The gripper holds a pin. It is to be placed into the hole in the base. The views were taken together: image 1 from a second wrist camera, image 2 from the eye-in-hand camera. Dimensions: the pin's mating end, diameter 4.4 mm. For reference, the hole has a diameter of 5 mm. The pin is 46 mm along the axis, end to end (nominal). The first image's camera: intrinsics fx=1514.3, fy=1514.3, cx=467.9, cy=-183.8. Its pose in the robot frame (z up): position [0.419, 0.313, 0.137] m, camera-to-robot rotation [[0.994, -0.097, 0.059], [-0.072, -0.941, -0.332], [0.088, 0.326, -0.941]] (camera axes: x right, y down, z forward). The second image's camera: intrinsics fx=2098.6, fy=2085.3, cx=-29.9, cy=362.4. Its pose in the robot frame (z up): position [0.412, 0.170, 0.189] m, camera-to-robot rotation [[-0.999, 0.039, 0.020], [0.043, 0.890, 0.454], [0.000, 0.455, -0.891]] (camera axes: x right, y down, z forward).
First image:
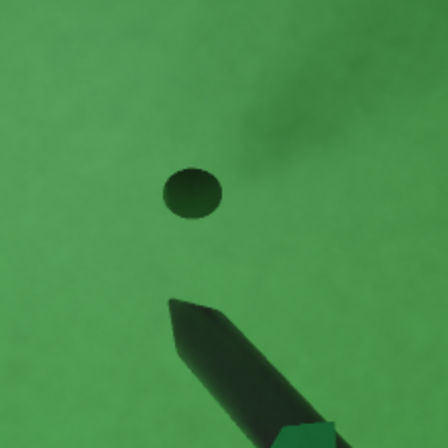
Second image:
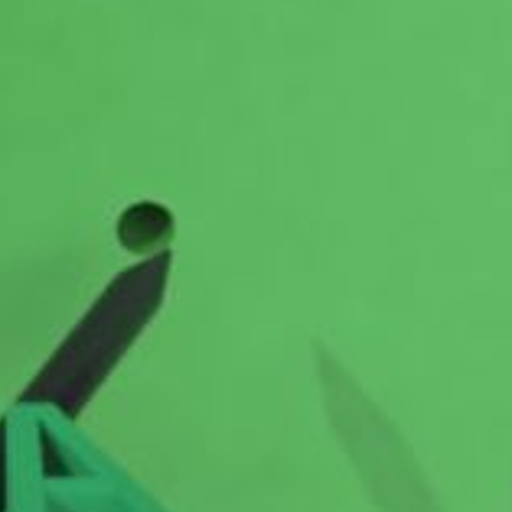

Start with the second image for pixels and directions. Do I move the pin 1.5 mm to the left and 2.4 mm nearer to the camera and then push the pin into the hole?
Not yet. That move goes the wrong way. Tilt the pin's back end 28 degrees to the right and 3 degrees nearer to the camera, pivoting on its tip. Shift the pin 1.5 mm to the left and 2.4 mm further from the camera. Then push it straight in.
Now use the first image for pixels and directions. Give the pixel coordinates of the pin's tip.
(171, 302)
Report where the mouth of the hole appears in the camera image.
(192, 193)
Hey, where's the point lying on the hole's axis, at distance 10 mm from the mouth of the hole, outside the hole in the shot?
(181, 264)
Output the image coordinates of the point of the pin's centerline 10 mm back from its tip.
(220, 355)
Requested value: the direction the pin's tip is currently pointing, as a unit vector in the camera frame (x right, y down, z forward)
[-0.52, -0.12, 0.85]
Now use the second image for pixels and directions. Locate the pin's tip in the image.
(168, 251)
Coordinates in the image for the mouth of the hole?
(145, 228)
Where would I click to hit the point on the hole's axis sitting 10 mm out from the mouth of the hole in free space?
(154, 277)
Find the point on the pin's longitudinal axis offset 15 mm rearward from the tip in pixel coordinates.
(92, 349)
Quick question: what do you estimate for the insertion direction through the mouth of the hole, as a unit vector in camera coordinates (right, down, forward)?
[0.00, -0.45, 0.89]
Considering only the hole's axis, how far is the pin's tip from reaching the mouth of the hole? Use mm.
11.0 mm
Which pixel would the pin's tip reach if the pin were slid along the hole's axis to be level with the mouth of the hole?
(158, 199)
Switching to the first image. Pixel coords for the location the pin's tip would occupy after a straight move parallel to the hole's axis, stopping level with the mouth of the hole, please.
(184, 221)
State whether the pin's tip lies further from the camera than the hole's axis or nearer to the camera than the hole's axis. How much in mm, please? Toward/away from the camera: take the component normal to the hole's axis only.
2.8 mm further
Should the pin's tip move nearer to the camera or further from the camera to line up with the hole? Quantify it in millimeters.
2.8 mm nearer
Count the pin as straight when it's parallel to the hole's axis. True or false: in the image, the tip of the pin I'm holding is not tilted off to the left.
False
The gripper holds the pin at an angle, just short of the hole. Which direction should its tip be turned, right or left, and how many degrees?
Right, 24 degrees
